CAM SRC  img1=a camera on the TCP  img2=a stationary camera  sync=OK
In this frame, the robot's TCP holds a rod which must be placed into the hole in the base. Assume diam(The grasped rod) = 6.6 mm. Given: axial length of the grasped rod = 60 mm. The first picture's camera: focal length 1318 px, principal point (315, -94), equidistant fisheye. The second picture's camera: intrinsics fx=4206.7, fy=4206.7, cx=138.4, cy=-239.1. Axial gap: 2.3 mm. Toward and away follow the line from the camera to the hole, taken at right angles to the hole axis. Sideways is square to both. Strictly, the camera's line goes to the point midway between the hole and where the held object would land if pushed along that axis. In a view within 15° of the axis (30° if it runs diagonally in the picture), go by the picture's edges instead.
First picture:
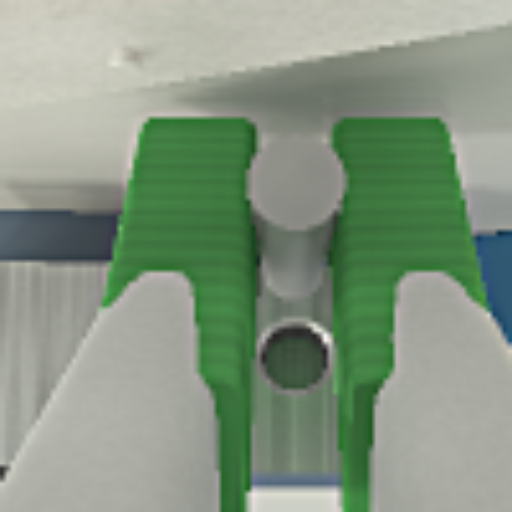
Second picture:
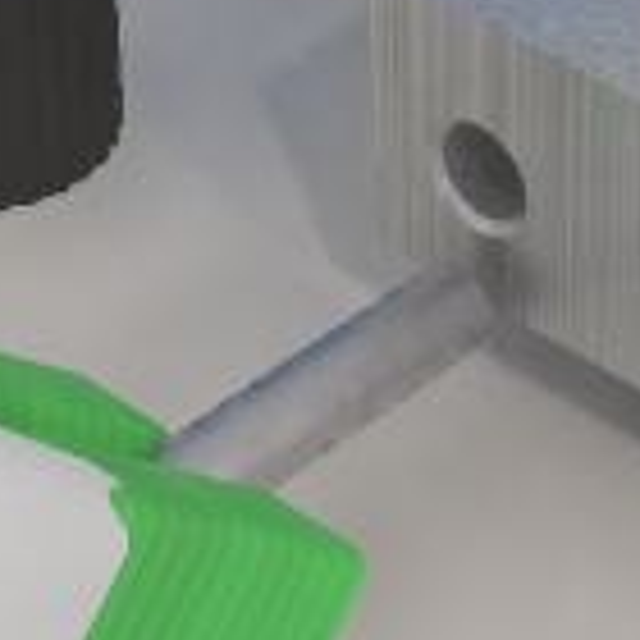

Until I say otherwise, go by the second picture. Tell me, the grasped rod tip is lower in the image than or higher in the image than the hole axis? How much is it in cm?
0.62 cm lower
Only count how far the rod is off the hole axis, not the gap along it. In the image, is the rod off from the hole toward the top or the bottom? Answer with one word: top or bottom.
bottom
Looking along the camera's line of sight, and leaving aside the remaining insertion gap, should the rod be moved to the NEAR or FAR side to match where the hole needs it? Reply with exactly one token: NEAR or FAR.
NEAR
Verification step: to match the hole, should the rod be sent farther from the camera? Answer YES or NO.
NO
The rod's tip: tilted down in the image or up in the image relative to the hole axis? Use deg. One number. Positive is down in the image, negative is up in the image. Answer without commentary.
1
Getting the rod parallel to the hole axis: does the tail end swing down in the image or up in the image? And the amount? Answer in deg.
1° down
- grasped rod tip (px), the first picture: (293, 271)
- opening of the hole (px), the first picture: (295, 356)
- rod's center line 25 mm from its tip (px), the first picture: (294, 244)
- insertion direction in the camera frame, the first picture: [-0.02, 0.40, 0.91]
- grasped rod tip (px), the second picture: (456, 305)
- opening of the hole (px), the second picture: (477, 177)
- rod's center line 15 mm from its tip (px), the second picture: (306, 406)
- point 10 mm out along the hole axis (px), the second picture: (377, 247)
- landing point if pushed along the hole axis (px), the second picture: (479, 288)
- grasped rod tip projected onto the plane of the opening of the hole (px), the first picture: (293, 274)
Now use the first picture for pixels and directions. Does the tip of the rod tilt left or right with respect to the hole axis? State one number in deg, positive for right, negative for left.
0
